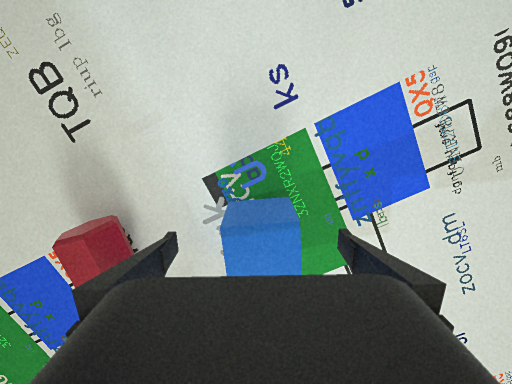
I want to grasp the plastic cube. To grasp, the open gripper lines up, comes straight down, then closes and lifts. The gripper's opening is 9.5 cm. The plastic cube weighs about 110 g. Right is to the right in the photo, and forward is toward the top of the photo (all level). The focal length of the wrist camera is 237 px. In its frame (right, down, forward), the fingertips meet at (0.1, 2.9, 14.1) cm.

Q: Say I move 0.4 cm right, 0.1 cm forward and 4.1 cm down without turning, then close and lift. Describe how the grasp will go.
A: It's held firmly, and lifts cleanly.

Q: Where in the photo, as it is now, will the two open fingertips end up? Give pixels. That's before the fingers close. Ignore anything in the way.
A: (199, 214) and (325, 212)

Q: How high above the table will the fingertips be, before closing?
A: 1.4 cm
